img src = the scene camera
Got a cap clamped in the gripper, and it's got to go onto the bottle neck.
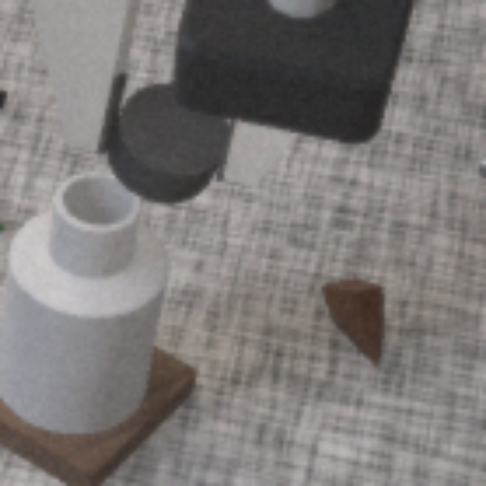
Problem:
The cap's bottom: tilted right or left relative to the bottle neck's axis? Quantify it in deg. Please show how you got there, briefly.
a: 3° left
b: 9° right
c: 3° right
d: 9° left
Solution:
Bottom at (160, 158)
10 mm back along its center line: (172, 132)
If it were straight, that would be at (166, 125)
The difference has a component of 7.3 px right
At about 4.56 px/mm, that's 7.3 / 4.56 = 1.6 mm
Its rear end leans asin(1.6 / 10) = 9° that way, so its bottom points left
Final answer: d
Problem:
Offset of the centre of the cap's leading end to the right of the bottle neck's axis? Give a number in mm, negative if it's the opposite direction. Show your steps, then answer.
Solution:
Bottom at (160, 158), bottle neck at (98, 200)
Gap along the axis ≈ 13.6 mm
Pushed straight on, it lands at (152, 201)
Its miss has a component of 53.8 px right
Scale that way ≈ 4.39 px/mm
Offset = 53.8 / 4.39 = 12.3 mm
Final answer: 12.3
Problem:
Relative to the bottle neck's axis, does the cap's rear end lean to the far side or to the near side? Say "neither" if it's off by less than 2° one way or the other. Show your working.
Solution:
Bottom at (160, 158)
10 mm back along its center line: (172, 132)
If it were straight, that would be at (166, 125)
The difference has a component of 5.8 px to the near side
At about 2.99 px/mm, that's 5.8 / 2.99 = 1.9 mm
Its rear end leans asin(1.9 / 10) = 11° that way, so its bottom points to the far side
Final answer: Near side
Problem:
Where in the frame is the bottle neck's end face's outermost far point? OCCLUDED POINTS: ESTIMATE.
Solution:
(103, 172)
